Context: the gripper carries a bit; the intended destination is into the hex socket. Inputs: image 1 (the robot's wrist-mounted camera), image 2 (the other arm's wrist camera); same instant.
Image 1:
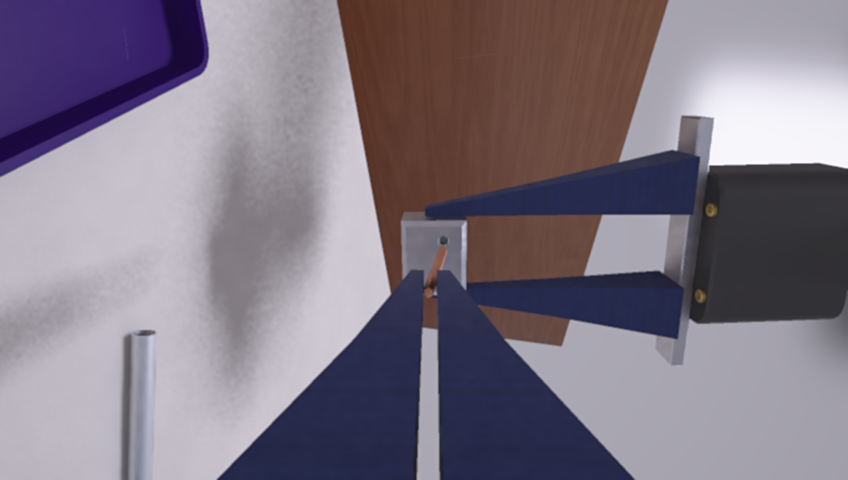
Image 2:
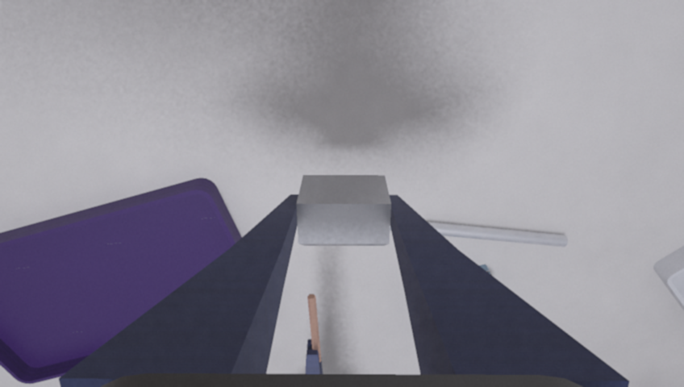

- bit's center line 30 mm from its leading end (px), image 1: (430, 285)
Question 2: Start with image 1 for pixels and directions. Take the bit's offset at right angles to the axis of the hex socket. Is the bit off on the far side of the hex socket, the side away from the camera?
No
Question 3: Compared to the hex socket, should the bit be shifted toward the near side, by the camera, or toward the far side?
Toward the far side, 4.4 mm.
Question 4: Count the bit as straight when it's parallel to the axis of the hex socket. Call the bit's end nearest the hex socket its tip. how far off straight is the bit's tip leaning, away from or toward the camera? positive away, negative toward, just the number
-2°
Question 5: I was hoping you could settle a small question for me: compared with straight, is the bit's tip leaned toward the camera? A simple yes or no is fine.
Yes
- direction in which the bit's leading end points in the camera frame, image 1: [0.15, -0.31, 0.94]
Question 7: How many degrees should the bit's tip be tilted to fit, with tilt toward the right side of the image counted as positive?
-6°
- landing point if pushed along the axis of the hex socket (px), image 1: (443, 229)
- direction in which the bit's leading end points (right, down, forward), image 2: [-0.04, -0.87, -0.50]
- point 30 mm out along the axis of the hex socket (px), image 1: (443, 267)
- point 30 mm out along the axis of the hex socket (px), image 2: (323, 307)
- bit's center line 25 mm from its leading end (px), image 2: (315, 344)
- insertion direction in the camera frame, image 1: [0.04, -0.28, 0.96]
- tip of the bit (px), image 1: (443, 249)
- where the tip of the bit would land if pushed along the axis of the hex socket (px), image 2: (309, 235)
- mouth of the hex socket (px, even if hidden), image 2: (322, 235)
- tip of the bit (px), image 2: (311, 296)
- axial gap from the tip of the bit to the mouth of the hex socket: 0.0250 m
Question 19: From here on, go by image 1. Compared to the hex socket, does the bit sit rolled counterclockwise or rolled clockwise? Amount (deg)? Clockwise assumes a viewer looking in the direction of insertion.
Can't tell exactly from this view: probably between 12° clockwise and 16° counterclockwise. I'd look again from closer, or from another side.
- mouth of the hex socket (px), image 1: (443, 241)
